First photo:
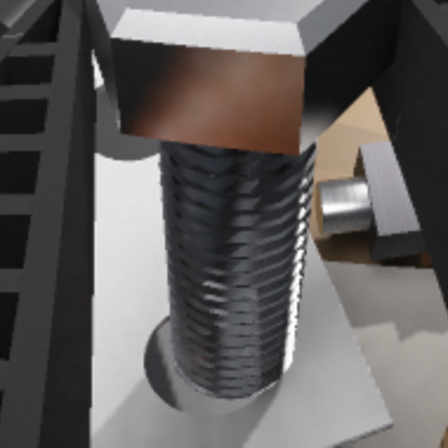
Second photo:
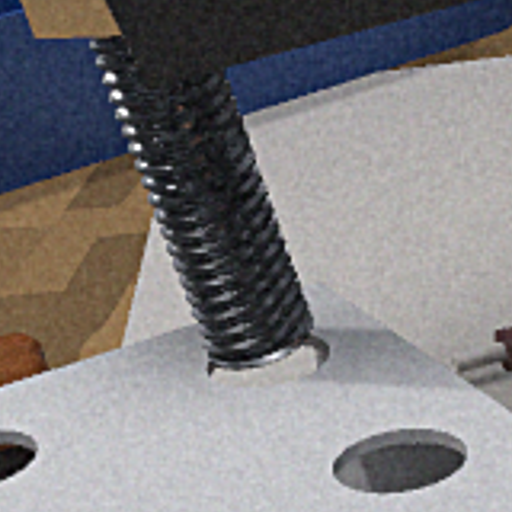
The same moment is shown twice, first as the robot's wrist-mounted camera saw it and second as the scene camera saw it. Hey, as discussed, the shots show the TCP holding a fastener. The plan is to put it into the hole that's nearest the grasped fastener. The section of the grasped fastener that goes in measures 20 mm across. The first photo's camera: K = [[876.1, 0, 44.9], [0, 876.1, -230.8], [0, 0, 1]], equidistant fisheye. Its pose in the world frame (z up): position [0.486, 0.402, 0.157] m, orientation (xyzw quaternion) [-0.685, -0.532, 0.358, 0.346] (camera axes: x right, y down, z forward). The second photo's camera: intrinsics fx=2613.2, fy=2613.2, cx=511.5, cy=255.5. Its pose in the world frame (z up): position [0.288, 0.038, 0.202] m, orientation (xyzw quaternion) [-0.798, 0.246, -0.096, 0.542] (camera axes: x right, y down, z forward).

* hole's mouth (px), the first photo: (209, 357)
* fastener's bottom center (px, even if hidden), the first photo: (232, 351)
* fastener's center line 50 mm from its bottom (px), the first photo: (237, 149)
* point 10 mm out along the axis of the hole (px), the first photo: (211, 335)
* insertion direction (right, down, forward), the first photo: [0.12, 0.85, 0.50]
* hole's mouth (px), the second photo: (268, 359)
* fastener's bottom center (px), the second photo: (262, 342)
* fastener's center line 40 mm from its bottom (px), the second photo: (187, 138)
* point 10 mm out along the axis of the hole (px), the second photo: (259, 306)
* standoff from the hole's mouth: 1.8 mm
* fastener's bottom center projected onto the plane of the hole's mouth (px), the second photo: (263, 351)
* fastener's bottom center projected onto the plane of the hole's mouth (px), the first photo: (232, 354)
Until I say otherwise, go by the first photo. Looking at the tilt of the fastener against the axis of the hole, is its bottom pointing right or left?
right
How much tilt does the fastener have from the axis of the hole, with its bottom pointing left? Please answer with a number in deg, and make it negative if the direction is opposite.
-2
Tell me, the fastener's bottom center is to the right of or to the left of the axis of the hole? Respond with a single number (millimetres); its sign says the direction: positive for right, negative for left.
3.6
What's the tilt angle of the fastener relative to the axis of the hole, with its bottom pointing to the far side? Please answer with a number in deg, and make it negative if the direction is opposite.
-9
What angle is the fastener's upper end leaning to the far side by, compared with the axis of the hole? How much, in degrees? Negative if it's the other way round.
9
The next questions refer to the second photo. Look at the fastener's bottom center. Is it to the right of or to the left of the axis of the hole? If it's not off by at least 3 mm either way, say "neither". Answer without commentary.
neither
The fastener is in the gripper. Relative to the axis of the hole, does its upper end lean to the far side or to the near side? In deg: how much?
near side, 2°
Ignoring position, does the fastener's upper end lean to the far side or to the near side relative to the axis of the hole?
near side
